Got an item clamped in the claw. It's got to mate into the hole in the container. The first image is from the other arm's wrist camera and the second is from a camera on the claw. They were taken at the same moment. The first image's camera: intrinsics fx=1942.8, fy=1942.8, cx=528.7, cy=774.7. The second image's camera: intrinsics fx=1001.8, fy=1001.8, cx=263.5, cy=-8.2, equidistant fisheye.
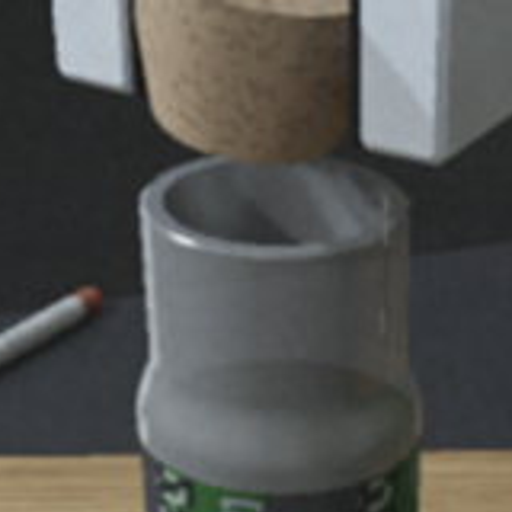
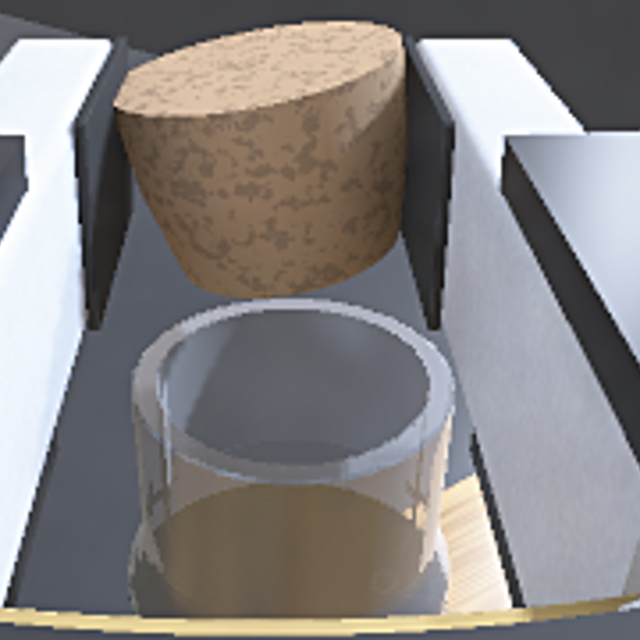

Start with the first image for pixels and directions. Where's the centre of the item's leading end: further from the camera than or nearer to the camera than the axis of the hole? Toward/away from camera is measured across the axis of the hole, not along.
nearer
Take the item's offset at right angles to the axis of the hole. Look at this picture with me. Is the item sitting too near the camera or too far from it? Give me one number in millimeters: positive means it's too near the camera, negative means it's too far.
+6.6 mm
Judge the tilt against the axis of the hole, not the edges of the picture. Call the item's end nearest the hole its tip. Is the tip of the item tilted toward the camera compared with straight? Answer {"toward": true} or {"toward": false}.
{"toward": false}
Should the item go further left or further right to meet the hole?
right
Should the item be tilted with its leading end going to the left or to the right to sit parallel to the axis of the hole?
right
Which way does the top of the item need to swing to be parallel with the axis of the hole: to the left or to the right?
left
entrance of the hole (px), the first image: [275, 200]
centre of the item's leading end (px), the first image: [248, 114]
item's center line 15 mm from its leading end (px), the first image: [259, 16]
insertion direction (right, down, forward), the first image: [-0.06, 0.78, 0.62]
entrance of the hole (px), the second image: [293, 378]
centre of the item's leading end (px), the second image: [290, 243]
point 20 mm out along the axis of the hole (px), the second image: [295, 240]
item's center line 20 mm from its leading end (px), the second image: [260, 95]
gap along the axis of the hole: 15.6 mm
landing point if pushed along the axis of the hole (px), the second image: [289, 345]
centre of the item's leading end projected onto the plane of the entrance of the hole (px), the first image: [251, 217]
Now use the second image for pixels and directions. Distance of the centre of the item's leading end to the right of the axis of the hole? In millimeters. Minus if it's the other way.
-0.5
